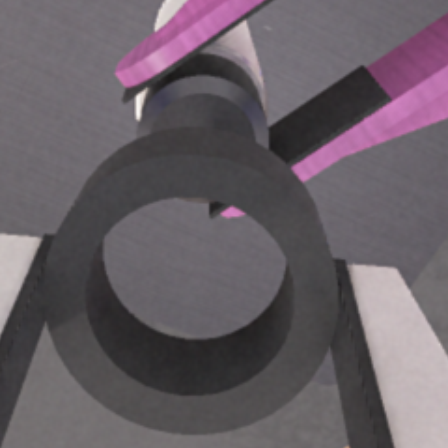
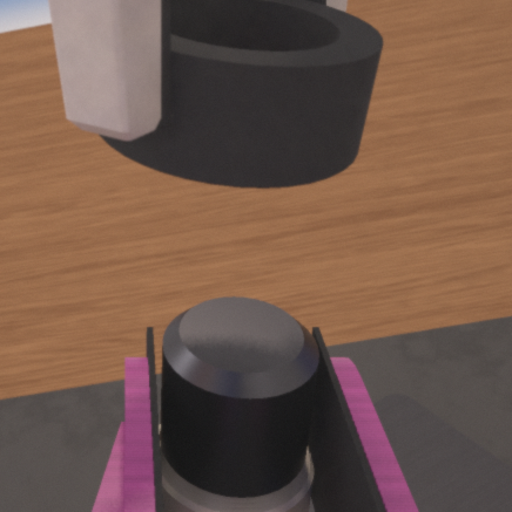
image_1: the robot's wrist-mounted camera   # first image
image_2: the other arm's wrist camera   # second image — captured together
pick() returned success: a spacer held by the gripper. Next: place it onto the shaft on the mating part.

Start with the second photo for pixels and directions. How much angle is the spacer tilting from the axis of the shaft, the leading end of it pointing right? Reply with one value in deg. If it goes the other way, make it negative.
-4
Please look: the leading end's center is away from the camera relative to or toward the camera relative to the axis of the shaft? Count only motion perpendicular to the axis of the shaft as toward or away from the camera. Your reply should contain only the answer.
Away
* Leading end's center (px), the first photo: [194, 252]
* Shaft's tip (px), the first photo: [202, 144]
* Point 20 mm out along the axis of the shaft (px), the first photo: [202, 196]
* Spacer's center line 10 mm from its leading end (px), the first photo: [190, 288]
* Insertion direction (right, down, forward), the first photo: [0.03, -0.23, 0.97]
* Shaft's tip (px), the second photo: [241, 332]
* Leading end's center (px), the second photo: [223, 128]
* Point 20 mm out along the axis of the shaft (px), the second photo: [252, 186]
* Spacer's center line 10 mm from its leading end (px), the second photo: [236, 42]
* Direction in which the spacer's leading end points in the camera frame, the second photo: [-0.08, 0.89, 0.44]
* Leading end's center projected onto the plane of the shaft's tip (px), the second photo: [212, 315]
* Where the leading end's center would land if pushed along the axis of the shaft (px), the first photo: [195, 175]
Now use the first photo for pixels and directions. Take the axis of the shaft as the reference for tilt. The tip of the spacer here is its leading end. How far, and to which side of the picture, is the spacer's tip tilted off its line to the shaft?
2° to the right
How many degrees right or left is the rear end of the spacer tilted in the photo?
2° left.
